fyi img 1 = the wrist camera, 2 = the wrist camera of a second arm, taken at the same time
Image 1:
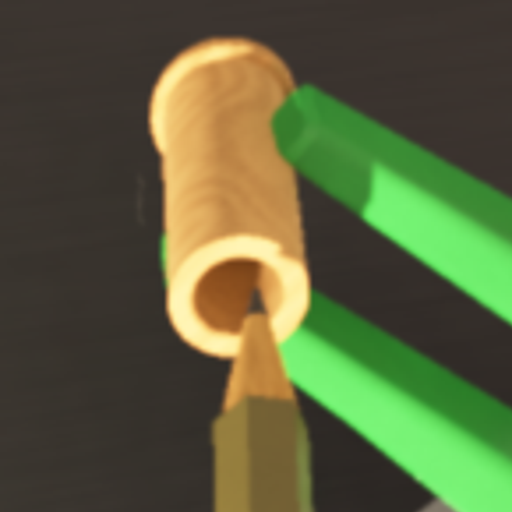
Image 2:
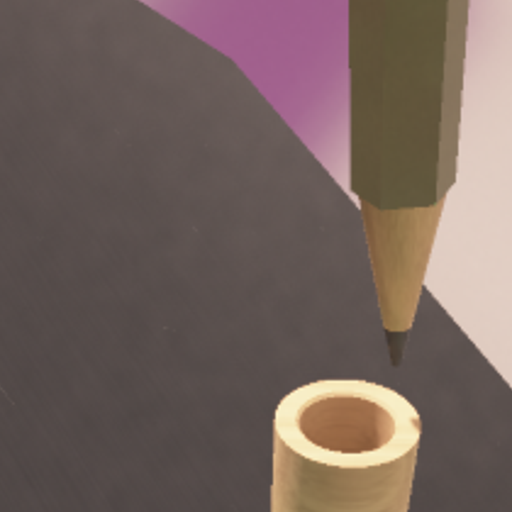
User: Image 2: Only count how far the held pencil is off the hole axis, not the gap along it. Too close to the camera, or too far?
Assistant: Too far.
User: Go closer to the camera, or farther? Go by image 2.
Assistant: Closer.
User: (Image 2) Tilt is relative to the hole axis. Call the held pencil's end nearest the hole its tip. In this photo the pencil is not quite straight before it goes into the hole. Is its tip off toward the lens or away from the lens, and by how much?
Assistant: Away from the lens, 3°
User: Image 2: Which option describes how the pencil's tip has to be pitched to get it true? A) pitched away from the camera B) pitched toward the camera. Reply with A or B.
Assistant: B
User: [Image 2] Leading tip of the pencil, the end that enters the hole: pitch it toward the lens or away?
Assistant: Toward the lens
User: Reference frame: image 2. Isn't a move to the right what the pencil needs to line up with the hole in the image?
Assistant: No
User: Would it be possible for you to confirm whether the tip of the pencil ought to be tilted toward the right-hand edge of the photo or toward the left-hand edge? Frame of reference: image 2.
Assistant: It ought to be tilted toward the left-hand edge.
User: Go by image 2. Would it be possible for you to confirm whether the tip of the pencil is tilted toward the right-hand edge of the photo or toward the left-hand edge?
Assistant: It is tilted toward the right-hand edge.
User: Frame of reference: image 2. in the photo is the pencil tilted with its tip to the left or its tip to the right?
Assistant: right
